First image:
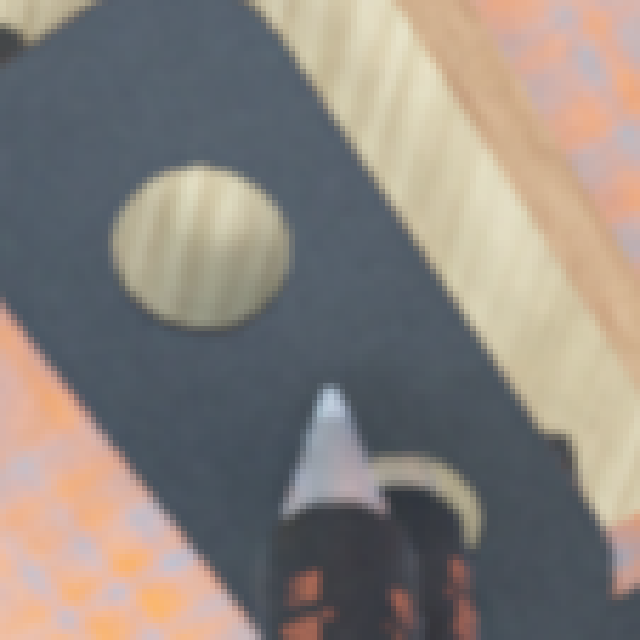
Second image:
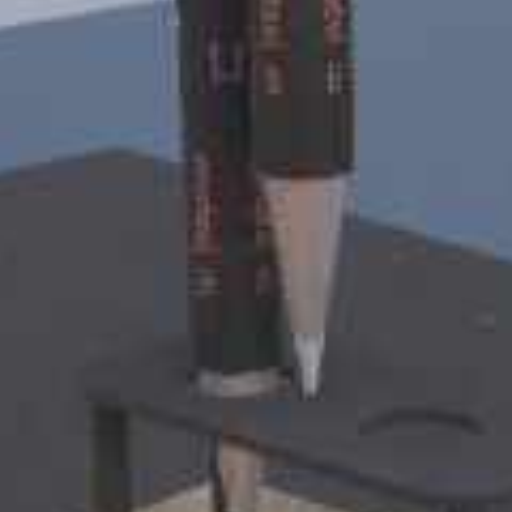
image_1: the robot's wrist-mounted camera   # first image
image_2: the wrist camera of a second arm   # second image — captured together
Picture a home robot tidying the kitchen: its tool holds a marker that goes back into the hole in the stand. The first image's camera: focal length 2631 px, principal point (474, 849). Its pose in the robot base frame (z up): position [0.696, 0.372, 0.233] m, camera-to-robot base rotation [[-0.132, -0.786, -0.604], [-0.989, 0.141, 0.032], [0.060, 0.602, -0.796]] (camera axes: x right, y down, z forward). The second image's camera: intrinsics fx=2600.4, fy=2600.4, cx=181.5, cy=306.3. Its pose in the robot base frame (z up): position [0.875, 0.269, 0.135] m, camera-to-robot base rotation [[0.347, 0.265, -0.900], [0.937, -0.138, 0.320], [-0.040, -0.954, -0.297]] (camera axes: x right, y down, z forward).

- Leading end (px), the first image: (330, 394)
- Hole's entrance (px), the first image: (201, 254)
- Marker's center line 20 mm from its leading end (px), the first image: (335, 511)
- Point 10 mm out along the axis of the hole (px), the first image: (198, 306)
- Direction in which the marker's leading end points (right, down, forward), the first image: [-0.06, -0.60, 0.80]
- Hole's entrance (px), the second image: (419, 430)
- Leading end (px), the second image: (310, 391)
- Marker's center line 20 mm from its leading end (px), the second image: (306, 237)
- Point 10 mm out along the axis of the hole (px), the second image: (418, 352)
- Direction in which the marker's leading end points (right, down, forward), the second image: [0.04, 0.95, 0.30]
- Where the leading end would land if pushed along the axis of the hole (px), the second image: (311, 408)
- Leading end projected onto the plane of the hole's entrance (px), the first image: (330, 381)

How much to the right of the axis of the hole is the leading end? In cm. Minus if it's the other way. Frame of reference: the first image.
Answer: +1.10

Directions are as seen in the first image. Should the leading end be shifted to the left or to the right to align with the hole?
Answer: Left

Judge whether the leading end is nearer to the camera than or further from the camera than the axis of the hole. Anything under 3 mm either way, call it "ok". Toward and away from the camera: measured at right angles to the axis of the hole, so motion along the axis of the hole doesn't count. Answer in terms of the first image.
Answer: Further

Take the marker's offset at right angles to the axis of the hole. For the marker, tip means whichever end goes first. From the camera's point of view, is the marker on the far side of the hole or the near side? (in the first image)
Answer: The far side

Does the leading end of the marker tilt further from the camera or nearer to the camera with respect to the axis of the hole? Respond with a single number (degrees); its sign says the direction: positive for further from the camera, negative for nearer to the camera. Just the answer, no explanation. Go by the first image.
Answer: 0
